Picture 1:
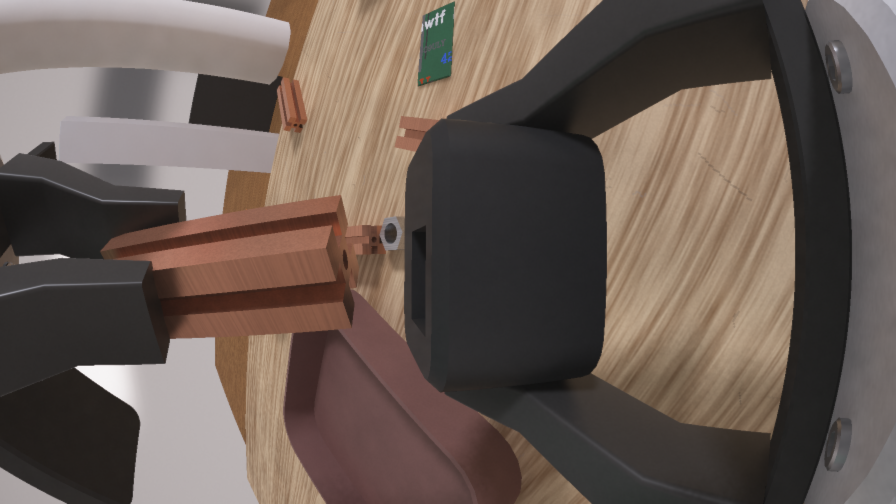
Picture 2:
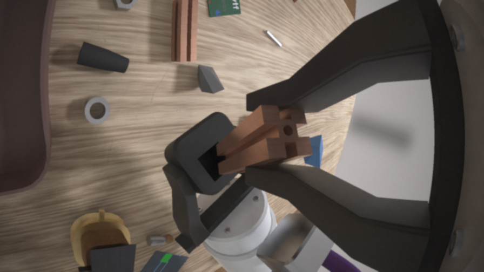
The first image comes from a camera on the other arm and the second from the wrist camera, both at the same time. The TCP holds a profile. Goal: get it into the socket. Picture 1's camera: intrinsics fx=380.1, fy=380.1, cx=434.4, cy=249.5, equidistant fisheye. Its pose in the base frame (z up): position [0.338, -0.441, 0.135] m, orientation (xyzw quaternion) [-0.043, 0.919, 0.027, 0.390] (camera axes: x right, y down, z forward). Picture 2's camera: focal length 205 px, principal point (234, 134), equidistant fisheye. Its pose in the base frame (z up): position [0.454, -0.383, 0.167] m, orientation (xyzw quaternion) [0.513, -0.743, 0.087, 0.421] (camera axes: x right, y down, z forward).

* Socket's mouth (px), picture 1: (417, 278)
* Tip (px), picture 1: (345, 259)
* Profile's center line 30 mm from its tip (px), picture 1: (188, 278)
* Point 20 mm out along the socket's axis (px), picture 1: (294, 277)
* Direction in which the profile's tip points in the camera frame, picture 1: [0.99, -0.12, 0.01]
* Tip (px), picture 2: (232, 158)
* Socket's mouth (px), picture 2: (216, 161)
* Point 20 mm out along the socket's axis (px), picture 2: (234, 158)
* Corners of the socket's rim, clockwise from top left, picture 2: (197, 158), (218, 141), (234, 164), (214, 182)
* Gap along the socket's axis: 11.6 mm
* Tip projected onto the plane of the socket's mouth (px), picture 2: (221, 160)
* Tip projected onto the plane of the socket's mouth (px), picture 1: (419, 260)

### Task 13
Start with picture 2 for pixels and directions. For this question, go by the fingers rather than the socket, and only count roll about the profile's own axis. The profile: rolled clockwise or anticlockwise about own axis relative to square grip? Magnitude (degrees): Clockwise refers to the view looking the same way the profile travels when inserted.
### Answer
Anticlockwise, 3°

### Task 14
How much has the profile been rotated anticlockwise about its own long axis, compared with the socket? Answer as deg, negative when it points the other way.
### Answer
-35

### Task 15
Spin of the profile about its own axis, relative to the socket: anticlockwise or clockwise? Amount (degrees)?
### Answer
Clockwise, 35°

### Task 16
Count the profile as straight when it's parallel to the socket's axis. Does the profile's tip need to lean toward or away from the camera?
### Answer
It needs to lean toward the camera.

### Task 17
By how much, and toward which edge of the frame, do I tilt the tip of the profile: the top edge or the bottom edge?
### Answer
5° toward the top edge

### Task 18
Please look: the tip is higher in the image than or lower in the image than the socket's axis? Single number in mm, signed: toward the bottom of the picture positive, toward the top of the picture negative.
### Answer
0.0

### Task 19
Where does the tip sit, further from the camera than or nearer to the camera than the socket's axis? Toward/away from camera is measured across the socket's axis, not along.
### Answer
Further

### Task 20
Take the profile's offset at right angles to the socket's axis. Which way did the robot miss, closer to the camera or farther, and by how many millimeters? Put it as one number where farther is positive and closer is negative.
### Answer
+3.4 mm

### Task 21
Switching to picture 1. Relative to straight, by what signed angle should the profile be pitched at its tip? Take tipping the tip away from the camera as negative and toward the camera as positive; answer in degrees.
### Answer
-10°

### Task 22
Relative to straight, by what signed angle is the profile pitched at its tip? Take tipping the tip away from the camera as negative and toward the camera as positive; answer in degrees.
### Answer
+10°

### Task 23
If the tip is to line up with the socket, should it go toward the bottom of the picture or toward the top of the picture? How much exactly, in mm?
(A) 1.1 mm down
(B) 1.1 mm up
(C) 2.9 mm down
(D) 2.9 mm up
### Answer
C

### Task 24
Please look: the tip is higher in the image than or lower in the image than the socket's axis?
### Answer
Higher
